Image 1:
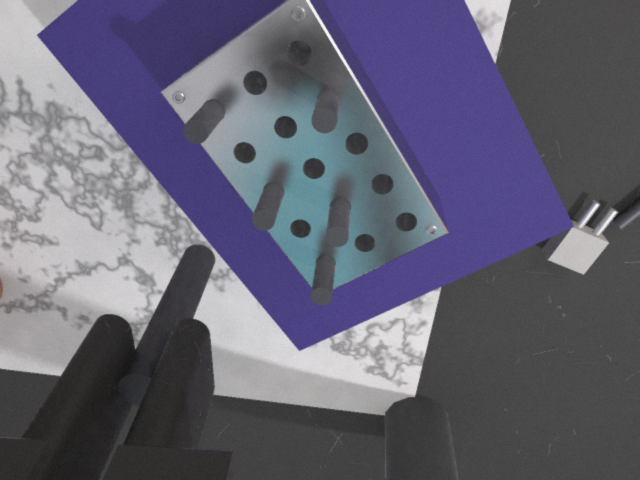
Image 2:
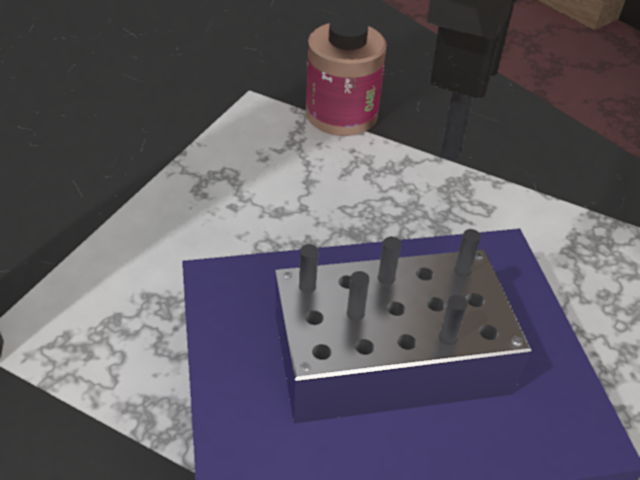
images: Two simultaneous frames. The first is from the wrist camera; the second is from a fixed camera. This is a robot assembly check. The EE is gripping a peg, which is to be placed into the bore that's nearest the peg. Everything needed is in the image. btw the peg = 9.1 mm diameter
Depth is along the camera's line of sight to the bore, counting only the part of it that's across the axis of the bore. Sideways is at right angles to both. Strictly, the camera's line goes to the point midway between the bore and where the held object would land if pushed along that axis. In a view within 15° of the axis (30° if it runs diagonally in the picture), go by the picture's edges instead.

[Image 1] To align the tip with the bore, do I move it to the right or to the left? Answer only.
Left
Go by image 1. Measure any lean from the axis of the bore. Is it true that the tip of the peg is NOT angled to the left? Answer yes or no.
no
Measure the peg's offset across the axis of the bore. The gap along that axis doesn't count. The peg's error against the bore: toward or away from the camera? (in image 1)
Toward
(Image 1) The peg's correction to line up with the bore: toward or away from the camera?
Away
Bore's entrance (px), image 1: (244, 152)
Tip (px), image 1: (199, 258)
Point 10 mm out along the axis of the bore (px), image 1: (239, 161)
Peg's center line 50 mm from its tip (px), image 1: (141, 388)
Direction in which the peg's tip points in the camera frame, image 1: [0.04, -0.50, 0.87]
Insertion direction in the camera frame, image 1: [0.08, -0.49, 0.87]
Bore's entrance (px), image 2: (424, 273)
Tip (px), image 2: (450, 153)
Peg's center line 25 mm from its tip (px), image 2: (459, 107)
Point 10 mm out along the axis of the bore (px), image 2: (427, 260)
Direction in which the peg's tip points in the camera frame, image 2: [-0.03, 0.68, 0.73]
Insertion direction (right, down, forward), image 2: [-0.05, 0.70, 0.71]
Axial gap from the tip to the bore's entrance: 83.7 mm
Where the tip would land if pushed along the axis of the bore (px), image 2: (422, 279)
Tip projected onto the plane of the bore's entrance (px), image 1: (253, 152)
